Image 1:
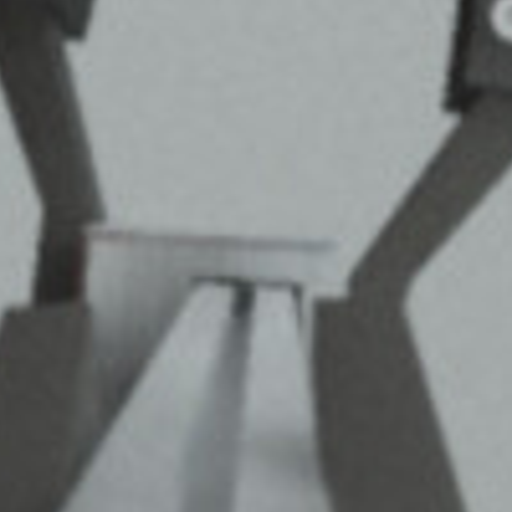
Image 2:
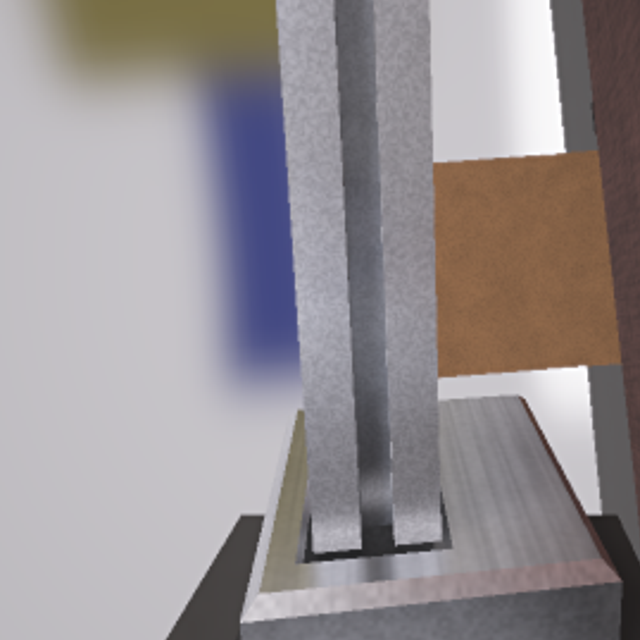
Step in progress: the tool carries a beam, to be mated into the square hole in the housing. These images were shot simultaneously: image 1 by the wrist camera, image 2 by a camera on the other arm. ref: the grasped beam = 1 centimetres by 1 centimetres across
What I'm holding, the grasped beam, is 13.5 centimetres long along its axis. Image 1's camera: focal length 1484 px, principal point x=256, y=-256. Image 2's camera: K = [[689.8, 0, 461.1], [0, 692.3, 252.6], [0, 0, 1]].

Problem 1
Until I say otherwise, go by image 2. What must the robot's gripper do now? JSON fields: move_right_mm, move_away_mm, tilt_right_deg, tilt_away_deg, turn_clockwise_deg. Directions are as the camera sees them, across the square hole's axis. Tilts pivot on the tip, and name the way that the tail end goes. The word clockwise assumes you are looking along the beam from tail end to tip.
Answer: {"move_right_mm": -0.2, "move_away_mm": 0.2, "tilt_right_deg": 0, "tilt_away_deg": 0, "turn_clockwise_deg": 0}
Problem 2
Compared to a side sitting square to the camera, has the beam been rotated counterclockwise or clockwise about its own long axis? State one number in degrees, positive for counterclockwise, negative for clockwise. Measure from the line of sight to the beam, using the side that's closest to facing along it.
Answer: 0
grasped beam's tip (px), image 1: x=242, y=336
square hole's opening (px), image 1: x=244, y=338
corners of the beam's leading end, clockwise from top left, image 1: x=198, y=284, x=291, y=289, x=287, y=390, x=192, y=384
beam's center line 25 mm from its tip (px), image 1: x=237, y=367
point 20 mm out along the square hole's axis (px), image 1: x=241, y=362
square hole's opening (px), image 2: x=374, y=511
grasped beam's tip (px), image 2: x=377, y=510
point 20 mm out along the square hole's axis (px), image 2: x=363, y=285
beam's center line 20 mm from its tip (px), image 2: x=367, y=284
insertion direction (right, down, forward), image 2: [0.01, 0.98, 0.22]
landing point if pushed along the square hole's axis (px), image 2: x=377, y=511
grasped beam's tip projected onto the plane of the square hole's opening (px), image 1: x=242, y=336
